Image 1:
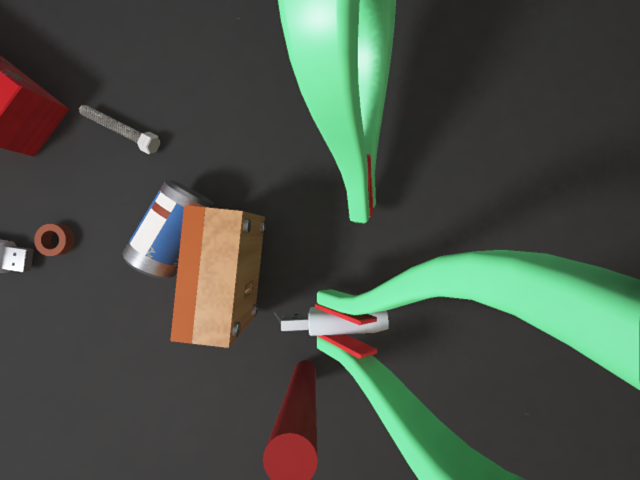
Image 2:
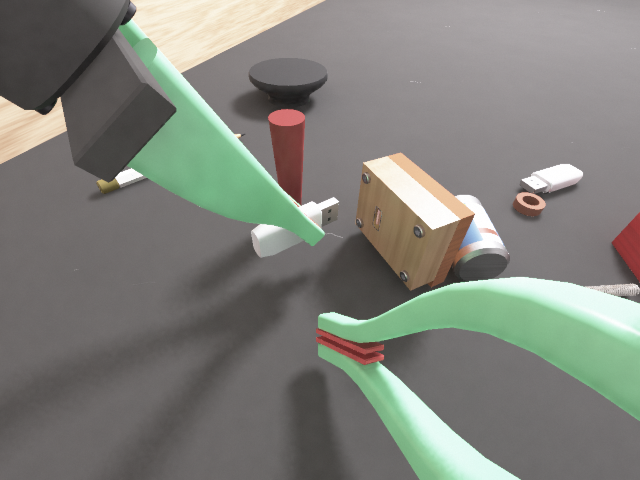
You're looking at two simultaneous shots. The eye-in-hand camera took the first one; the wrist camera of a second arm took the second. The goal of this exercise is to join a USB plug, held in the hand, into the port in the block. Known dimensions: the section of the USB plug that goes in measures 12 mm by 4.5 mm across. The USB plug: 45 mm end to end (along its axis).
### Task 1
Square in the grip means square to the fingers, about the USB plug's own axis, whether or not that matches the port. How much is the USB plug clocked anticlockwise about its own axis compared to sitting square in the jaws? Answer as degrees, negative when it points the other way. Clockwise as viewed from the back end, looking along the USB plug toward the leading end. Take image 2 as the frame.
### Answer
0
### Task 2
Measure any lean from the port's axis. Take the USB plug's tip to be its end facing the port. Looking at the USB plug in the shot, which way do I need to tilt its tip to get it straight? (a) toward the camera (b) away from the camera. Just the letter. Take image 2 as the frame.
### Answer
a
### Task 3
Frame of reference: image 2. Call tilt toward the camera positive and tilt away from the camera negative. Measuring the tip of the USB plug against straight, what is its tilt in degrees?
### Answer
-7°
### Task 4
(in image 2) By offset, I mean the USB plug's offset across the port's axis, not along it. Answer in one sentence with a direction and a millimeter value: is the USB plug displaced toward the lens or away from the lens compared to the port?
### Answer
It is displaced 6 mm away from the lens.
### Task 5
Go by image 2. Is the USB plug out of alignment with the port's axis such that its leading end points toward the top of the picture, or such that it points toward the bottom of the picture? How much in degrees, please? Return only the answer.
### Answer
up, 6°
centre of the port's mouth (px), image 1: (248, 289)
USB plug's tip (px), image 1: (283, 322)
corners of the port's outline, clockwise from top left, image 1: (245, 286), (252, 281), (251, 291), (244, 297)
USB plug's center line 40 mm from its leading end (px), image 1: (373, 317)
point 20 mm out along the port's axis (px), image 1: (291, 293)
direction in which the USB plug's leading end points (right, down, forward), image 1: [-1.00, 0.06, 0.04]
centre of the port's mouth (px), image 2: (377, 218)
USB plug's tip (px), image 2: (335, 208)
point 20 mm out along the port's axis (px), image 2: (343, 230)
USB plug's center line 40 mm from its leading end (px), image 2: (266, 239)
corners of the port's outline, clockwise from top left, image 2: (376, 206), (381, 212), (378, 230), (373, 224)
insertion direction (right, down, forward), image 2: [0.90, -0.30, 0.32]
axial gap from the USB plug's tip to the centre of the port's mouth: 18 mm
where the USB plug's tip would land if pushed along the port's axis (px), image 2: (365, 199)
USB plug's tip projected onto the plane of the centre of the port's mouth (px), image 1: (243, 317)
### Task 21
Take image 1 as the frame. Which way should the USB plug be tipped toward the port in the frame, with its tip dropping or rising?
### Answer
rising
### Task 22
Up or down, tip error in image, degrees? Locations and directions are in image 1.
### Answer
Down 9°
